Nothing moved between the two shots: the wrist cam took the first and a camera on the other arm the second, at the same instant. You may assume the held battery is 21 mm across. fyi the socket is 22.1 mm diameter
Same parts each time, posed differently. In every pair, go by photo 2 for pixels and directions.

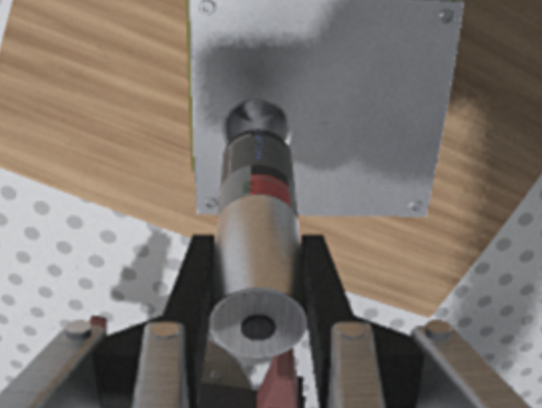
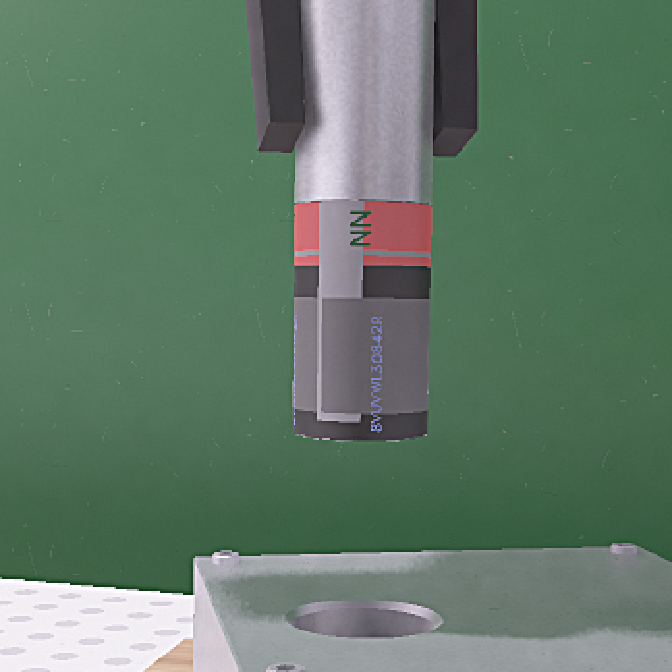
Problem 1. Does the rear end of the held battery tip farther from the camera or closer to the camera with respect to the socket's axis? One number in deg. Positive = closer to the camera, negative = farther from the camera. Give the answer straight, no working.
-1
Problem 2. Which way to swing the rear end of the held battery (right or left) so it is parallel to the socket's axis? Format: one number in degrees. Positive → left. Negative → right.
0
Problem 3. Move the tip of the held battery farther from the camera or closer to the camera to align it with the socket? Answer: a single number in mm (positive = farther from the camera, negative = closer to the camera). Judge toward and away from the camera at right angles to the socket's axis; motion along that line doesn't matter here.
-5
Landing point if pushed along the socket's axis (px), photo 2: (357, 610)
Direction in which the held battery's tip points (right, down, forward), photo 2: [-0.01, 1.00, 0.08]

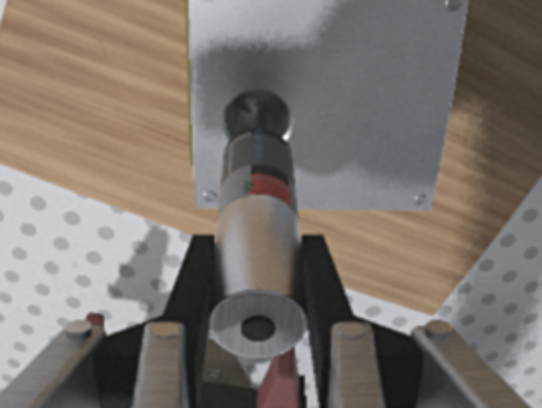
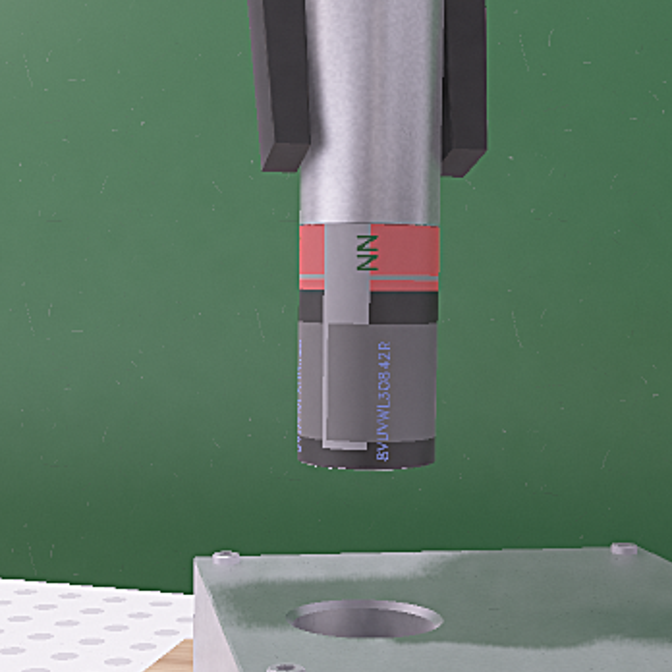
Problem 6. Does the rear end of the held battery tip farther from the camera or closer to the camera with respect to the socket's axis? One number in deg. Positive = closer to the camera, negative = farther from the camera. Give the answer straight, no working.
0
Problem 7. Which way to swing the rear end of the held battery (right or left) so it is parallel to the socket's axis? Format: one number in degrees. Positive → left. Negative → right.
0
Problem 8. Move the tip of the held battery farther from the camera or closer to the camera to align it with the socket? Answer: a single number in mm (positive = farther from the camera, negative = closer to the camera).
0
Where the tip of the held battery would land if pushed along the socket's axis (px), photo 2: (363, 618)
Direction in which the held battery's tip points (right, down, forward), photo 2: [-0.01, 1.00, 0.09]

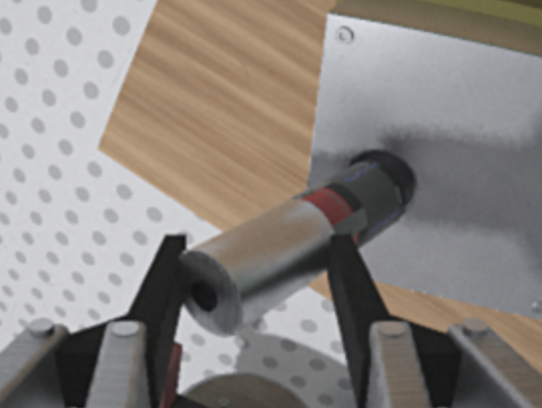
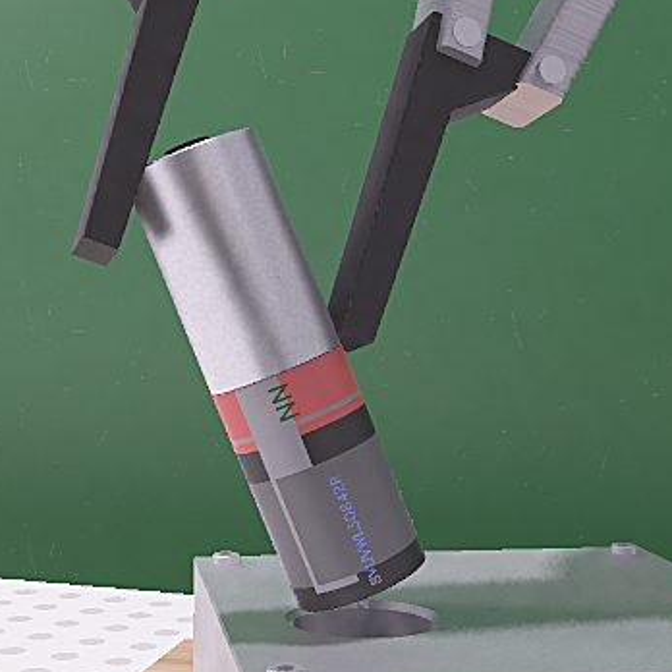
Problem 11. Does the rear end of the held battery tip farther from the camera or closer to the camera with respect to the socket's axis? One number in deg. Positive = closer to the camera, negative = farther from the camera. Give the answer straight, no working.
+2
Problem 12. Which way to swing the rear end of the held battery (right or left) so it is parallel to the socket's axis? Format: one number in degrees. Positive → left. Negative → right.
-22
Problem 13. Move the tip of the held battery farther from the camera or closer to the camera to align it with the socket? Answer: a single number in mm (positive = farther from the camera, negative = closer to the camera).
0
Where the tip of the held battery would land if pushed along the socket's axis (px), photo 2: (362, 618)
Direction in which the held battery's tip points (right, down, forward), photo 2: [0.37, 0.92, 0.11]

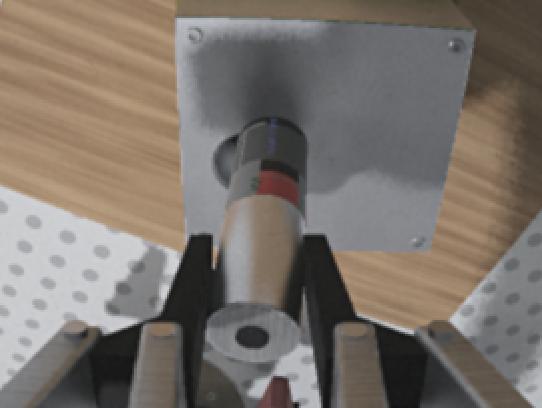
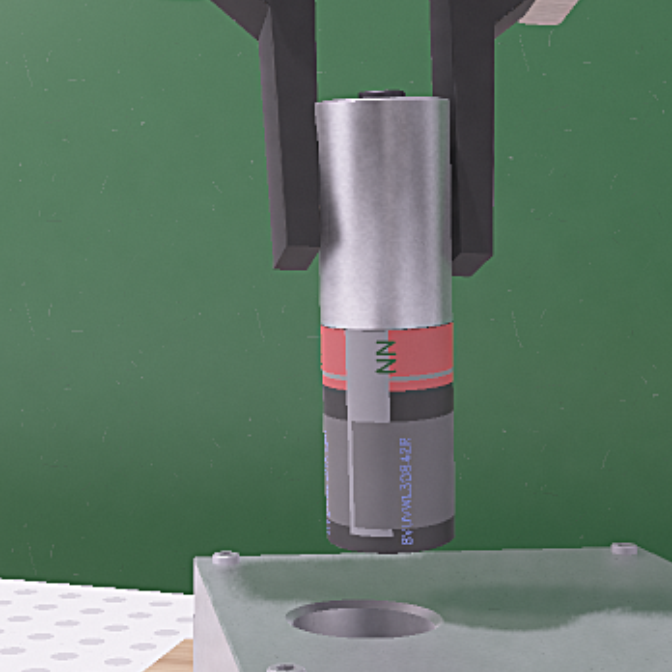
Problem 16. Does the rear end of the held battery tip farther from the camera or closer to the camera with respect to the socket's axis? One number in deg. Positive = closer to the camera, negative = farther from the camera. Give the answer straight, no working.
+5
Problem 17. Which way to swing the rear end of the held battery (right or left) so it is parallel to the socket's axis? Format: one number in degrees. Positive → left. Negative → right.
-2
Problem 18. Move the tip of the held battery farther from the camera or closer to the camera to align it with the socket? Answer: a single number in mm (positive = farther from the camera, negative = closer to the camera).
-15
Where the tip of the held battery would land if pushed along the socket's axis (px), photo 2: (390, 596)
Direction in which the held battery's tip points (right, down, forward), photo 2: [0.03, 0.98, 0.18]

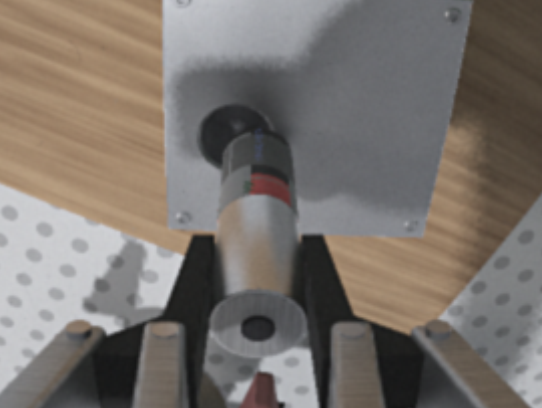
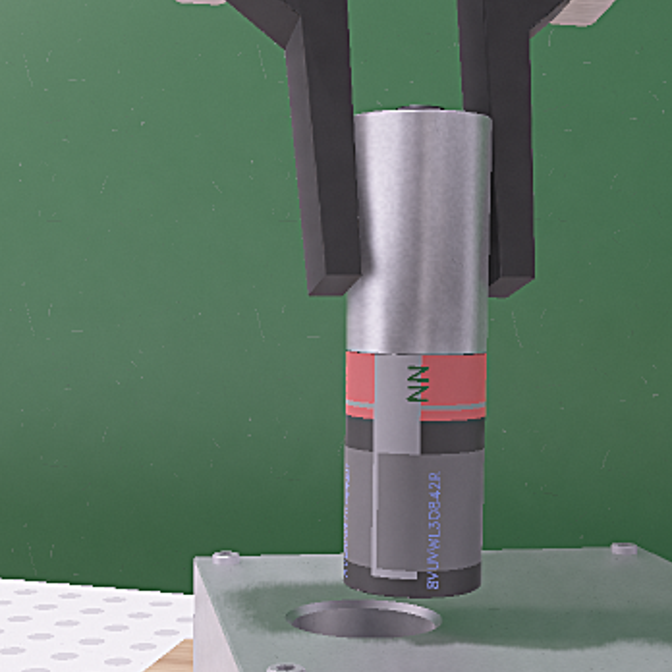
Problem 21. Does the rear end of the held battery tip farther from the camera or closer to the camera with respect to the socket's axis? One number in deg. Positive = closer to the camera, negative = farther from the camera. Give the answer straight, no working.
0
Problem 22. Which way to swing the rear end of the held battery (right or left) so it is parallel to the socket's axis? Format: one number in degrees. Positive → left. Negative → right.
0
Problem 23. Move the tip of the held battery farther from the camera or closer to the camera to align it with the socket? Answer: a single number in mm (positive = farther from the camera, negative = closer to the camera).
+1
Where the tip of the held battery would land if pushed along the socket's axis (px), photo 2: (411, 621)
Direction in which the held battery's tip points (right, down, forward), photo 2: [-0.01, 1.00, 0.09]

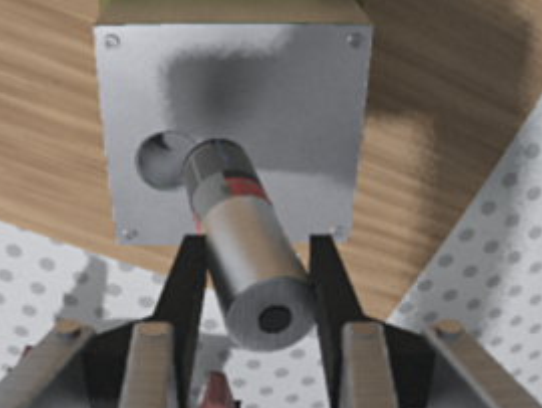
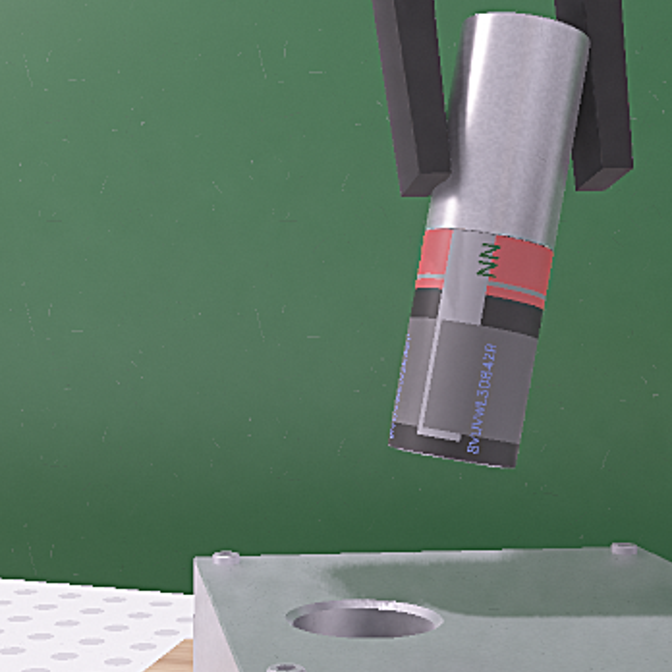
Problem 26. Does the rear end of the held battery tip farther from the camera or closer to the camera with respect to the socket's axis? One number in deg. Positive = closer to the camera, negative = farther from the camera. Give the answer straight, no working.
-6
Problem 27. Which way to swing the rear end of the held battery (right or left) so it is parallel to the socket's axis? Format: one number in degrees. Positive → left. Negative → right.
+9
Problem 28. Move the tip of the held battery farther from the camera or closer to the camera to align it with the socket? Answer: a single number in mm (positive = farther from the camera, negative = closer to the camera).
-14
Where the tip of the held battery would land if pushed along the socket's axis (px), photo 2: (447, 599)
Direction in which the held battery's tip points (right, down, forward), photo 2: [-0.17, 0.98, 0.00]
